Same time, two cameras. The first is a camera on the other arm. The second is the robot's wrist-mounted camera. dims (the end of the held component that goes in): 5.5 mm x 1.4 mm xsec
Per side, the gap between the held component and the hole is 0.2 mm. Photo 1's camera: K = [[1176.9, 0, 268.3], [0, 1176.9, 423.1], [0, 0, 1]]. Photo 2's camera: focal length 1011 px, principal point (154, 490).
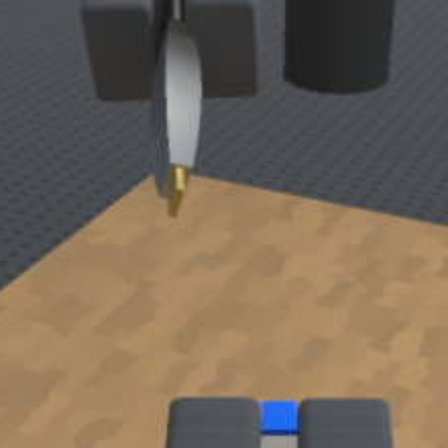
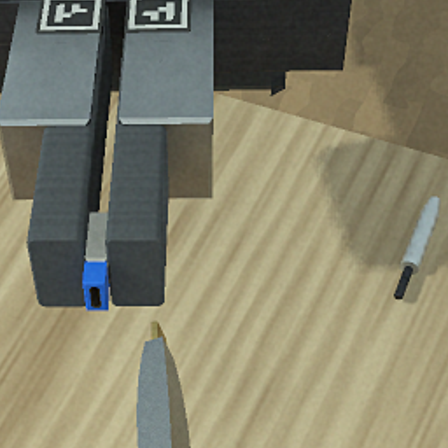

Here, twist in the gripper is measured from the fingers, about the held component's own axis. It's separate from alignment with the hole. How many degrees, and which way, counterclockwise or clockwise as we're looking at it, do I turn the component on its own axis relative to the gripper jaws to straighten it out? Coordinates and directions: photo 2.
20 degrees clockwise
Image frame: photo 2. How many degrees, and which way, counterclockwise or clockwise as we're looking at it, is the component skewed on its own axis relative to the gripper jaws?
20 degrees counterclockwise
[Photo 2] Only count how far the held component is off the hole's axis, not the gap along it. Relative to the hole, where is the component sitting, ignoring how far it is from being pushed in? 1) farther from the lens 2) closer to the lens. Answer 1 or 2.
2
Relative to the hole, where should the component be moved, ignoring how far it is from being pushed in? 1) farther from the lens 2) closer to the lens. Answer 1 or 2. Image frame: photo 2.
1
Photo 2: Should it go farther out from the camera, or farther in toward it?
Farther out from the camera, 20.8 mm.
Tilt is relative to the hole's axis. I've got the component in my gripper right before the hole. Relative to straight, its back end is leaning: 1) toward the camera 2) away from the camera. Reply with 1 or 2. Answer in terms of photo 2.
1
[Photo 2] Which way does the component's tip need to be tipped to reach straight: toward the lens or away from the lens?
Toward the lens, by 4°.
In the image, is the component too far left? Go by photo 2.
No
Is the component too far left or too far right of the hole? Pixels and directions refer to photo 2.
right
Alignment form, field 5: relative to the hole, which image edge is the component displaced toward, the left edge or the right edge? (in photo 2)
Right edge
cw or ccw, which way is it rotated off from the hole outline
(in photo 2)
ccw
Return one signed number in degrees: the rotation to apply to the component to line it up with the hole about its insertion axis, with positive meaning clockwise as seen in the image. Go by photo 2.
18
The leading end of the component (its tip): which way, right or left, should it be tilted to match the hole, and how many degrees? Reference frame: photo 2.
Right, 4°
